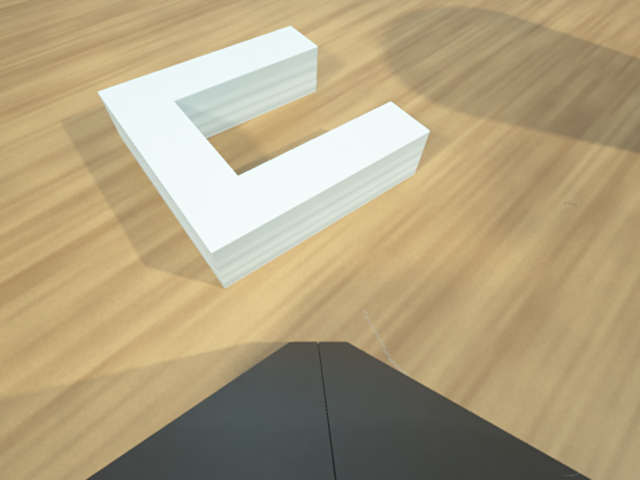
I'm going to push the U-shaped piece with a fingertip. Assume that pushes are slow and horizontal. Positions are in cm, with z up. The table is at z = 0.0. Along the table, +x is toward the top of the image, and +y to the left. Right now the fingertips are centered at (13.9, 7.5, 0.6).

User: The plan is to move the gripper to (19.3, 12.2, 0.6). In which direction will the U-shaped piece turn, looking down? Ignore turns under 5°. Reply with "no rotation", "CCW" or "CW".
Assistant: CW
